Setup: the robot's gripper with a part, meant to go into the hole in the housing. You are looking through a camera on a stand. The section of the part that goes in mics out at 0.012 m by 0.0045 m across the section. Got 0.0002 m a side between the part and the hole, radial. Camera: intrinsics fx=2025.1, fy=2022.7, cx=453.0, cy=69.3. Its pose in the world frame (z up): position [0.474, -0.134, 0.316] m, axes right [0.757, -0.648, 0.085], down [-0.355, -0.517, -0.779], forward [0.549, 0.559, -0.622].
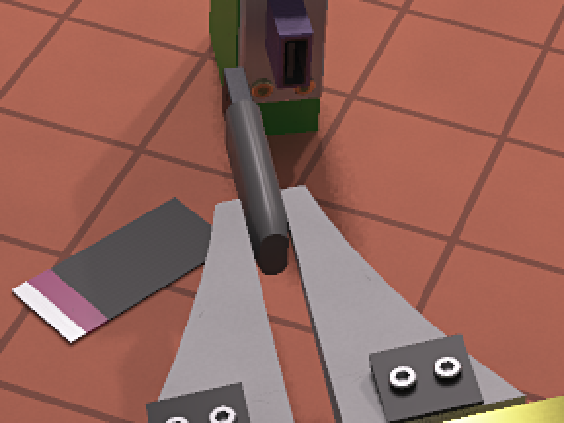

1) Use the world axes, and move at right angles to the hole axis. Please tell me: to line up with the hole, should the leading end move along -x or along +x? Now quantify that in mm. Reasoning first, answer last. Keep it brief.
Move right ≈ 14.5 mm, along [0.87, -0.44, 0.22]
Move farther from the camera ≈ 3.5 mm, along [0.20, -0.10, -0.97]
x: 14.5 × 0.87 + 3.5 × 0.2 = 13.3 mm
So: 13.3 mm +x
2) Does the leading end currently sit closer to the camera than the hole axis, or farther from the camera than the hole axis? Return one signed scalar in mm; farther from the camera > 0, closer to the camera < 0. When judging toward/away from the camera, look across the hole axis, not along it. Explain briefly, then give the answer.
Leading end at (233, 89), hole at (295, 62)
Gap along the axis ≈ 7.5 mm
Pushed straight in, it lands at (227, 67)
Its miss has a component of 12.1 px closer to the camera
Scale that way ≈ 3.51 px/mm
Offset = 12.1 / 3.51 = 3.4 mm
So: -3.4
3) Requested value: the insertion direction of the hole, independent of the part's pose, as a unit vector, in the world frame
[0.45, 0.89, 0.00]
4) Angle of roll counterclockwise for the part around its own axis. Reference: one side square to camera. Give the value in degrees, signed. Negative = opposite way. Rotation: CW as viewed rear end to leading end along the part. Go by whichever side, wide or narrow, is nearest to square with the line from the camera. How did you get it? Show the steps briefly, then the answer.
Across its leading end, its midline runs from (222, 89) to (243, 88)
Square to the camera, that would run from (222, 91) to (243, 86)
So it's rolled about 12° clockwise
So: -12
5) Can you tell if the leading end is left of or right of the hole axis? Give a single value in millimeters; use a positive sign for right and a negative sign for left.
-14.5
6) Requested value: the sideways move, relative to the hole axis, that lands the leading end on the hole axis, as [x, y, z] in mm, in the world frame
[13.3, -6.8, -0.1]
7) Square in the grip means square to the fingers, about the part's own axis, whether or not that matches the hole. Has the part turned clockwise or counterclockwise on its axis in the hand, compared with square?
clockwise
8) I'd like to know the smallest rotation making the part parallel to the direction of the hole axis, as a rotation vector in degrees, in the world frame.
[0, 0, 0]
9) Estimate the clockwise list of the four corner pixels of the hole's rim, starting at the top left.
(285, 40), (307, 39), (305, 82), (283, 84)
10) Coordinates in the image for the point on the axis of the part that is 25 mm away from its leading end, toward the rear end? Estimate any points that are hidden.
(251, 165)
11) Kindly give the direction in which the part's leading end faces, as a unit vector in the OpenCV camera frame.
[-0.24, -0.62, 0.75]
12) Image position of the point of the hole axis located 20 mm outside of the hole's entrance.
(311, 120)
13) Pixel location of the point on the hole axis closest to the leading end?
(301, 83)
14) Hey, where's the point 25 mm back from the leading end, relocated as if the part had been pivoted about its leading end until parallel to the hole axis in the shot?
(251, 165)
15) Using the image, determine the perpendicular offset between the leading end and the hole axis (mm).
14.9
